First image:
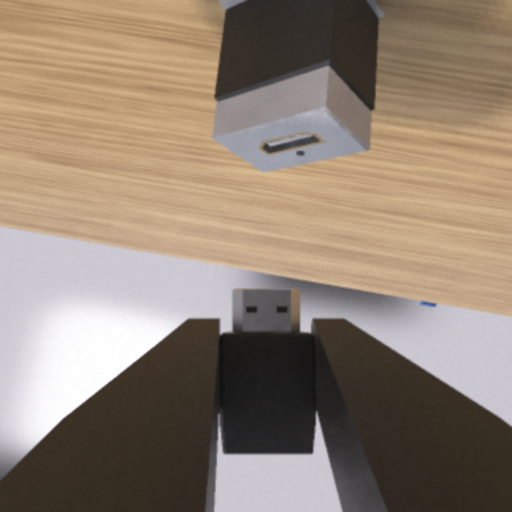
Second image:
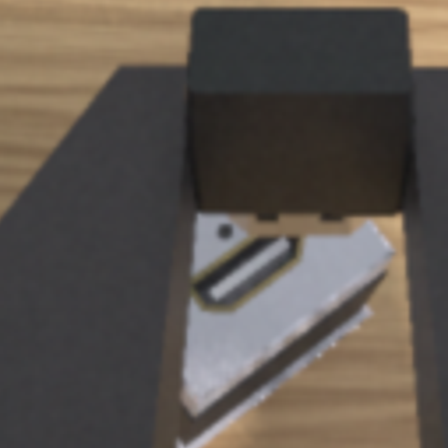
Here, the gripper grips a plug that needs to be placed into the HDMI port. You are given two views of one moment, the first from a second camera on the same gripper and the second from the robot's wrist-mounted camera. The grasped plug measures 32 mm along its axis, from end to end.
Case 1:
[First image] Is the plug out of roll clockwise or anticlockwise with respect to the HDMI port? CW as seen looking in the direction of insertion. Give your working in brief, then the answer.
Across its tip, its midline runs from (232, 288) to (299, 288)
Matched to the HDMI port, that would run from (239, 289) to (294, 288)
So it's rolled about 38° clockwise
=> clockwise
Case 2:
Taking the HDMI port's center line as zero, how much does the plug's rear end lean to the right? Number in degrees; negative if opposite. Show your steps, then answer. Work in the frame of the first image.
Tip at (266, 288)
30 mm back along its center line: (266, 437)
If it were straight, that would be at (251, 439)
The difference has a component of 14.8 px to the right
At about 5.06 px/mm, that's 14.8 / 5.06 = 2.9 mm
Its rear end leans asin(2.9 / 30) = 6° that way, so its tip points to the left
=> 6
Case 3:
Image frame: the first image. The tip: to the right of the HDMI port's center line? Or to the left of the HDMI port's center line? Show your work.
Tip at (266, 288), HDMI port at (288, 143)
Gap along the axis ≈ 35.2 mm
Pushed straight in, it lands at (280, 136)
Its miss has a component of 8.9 px to the left
Scale that way ≈ 4.41 px/mm
Offset = 8.9 / 4.41 = 2.0 mm
=> left
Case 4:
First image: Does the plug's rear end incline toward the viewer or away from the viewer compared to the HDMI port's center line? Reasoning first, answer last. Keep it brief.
If it were straight, the plug would be seen about 79° from end-on
It's seen about 88° from end-on
Its rear end leans 88 - 79 = 9° away from the viewer, so its tip points toward the viewer
=> away
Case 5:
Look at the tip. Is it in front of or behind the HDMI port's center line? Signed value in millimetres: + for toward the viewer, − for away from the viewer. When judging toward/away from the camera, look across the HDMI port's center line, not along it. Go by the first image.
3.2
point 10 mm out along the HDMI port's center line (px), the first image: (285, 183)
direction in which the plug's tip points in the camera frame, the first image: [0.00, -0.99, 0.10]
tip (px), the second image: (299, 215)
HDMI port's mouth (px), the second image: (250, 266)
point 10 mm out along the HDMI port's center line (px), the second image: (257, 246)
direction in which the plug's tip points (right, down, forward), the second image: [-0.01, 0.58, 0.81]
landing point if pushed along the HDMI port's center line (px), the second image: (268, 292)
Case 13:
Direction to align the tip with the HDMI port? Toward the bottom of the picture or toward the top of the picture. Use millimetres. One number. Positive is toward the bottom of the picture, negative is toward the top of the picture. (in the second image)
-3.1
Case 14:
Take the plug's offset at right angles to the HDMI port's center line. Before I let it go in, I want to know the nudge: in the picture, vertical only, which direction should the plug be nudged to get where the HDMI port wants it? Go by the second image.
Up
